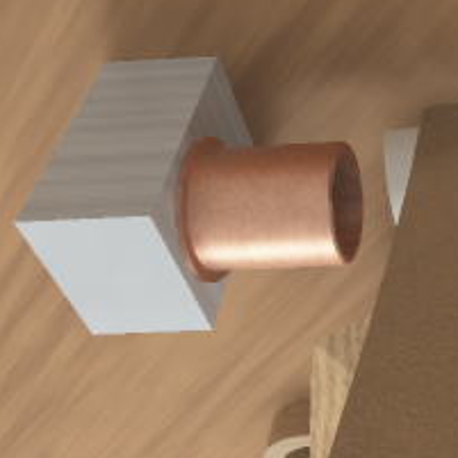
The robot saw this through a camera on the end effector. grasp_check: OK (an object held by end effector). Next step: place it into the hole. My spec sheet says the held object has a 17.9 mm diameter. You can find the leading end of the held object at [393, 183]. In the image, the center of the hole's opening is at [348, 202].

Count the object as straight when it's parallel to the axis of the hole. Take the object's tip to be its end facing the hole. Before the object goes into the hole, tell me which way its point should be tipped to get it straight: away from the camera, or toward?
Away
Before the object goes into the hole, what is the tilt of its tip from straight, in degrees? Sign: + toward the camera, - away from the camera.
+6°
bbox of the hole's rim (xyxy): [332, 149, 361, 256]
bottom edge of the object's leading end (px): [401, 234]
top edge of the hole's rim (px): [346, 149]
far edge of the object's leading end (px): [400, 183]
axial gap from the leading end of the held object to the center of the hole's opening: 8.0 mm
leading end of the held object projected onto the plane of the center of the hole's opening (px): [348, 185]
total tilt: 8 degrees
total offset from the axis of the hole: 3.0 mm
